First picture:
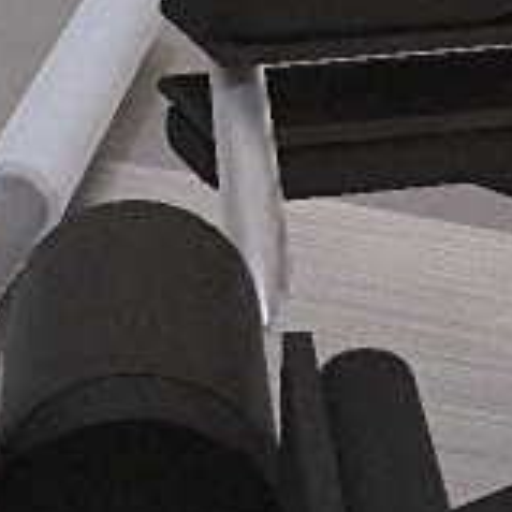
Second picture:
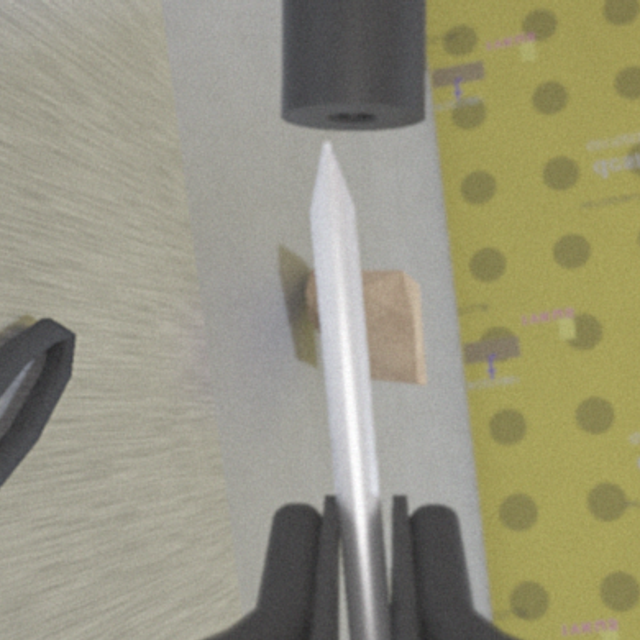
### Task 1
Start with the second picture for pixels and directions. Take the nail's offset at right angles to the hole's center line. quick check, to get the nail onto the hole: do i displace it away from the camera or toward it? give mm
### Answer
away from the camera, 6.7 mm
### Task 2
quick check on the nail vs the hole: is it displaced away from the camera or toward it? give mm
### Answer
toward the camera, 6.7 mm
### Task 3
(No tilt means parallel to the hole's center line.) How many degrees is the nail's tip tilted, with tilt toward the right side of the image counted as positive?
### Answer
-5°
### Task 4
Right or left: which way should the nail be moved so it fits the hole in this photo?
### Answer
right
